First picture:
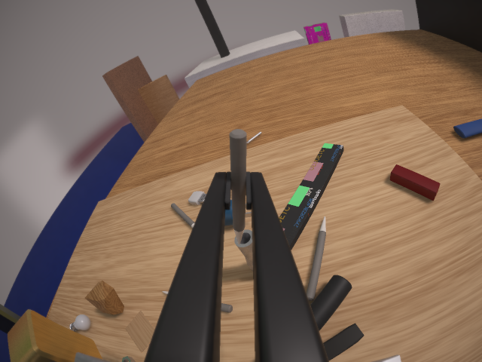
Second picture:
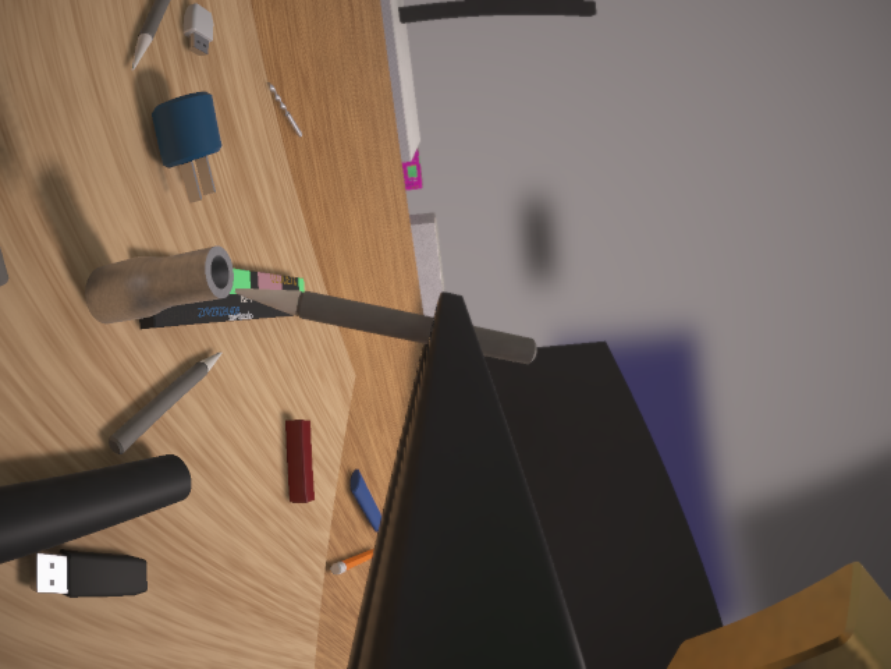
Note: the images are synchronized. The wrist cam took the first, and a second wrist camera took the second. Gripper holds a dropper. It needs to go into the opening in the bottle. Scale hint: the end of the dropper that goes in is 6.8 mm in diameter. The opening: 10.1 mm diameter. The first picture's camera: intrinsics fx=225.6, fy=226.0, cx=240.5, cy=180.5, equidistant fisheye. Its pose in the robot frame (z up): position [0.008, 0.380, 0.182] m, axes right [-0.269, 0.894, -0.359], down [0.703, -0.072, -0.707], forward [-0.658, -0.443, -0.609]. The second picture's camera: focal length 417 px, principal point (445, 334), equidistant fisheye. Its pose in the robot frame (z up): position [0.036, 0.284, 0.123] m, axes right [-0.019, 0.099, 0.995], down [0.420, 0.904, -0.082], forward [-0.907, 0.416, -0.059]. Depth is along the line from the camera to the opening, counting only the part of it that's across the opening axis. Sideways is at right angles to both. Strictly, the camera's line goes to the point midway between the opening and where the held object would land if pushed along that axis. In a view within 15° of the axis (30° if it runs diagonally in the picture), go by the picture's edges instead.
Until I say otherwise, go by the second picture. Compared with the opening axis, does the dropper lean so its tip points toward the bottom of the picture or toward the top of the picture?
Up
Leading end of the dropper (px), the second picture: (235, 290)
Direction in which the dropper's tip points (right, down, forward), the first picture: [0.00, 0.75, 0.66]
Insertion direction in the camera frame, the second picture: [-0.99, 0.08, 0.06]
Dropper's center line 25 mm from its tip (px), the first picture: (238, 220)
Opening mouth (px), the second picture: (220, 272)
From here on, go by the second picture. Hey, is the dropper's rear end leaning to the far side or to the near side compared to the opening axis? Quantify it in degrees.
10 degrees to the far side
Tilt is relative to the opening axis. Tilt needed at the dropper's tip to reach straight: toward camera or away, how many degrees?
Away, 10°
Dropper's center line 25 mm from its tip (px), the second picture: (323, 308)
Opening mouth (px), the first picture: (244, 238)
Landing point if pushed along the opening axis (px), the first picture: (244, 251)
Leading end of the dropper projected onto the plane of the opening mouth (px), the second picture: (204, 295)
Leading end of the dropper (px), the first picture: (239, 243)
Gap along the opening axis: 11 mm
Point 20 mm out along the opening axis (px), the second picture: (278, 262)
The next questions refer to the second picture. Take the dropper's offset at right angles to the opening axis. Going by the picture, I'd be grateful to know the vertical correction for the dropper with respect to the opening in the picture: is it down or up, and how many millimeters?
Up, 6 mm
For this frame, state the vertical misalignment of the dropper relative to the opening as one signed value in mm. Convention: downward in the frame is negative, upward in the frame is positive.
-6 mm
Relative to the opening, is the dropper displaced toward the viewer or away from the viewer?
Toward the viewer
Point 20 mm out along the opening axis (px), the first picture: (233, 222)
